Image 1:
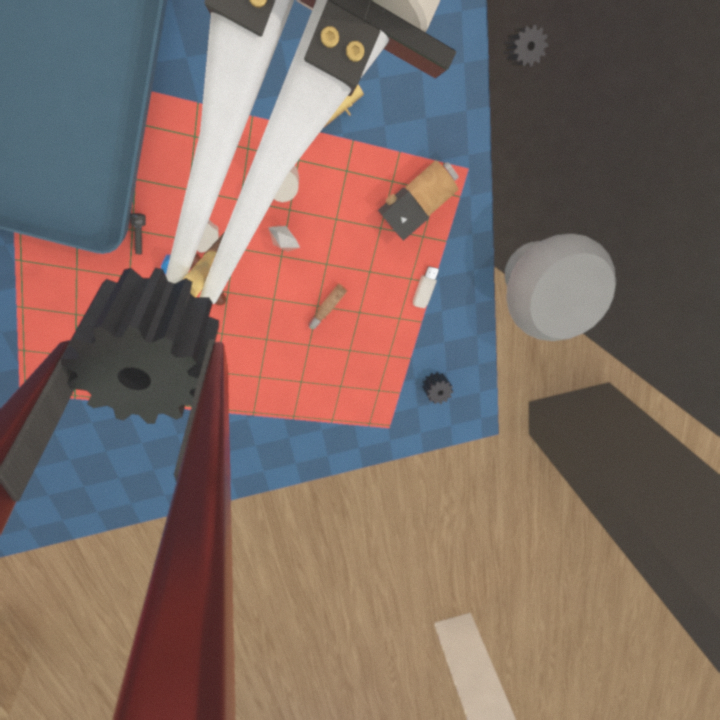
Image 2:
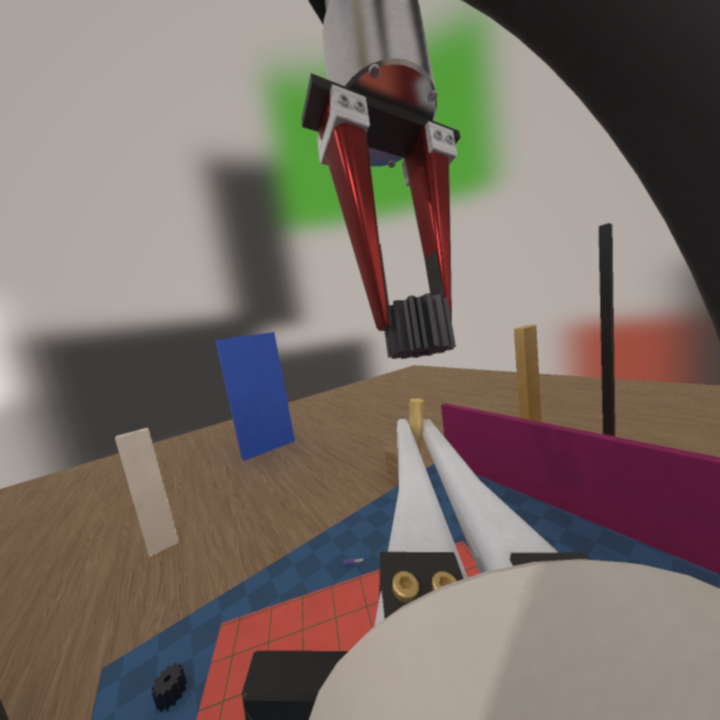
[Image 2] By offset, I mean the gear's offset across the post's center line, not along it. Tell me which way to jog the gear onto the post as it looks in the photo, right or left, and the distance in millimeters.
Left, 1.2 millimeters

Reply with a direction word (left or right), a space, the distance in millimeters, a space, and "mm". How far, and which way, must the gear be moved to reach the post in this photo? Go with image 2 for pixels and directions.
left 1.2 mm

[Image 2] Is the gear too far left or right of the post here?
right

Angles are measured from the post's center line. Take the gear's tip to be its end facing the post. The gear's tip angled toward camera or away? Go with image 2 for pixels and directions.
toward

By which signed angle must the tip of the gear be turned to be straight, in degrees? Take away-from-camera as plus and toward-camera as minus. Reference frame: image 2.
+15.7°

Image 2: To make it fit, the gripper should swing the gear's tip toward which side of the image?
Left

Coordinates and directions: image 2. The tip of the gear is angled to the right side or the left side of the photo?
It is angled to the right side.

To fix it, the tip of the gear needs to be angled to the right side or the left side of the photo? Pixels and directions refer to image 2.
It needs to be angled to the left side.

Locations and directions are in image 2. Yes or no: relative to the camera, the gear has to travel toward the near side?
Yes

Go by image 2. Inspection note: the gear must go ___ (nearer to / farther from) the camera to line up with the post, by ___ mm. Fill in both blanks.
Nearer to, 0.7 mm
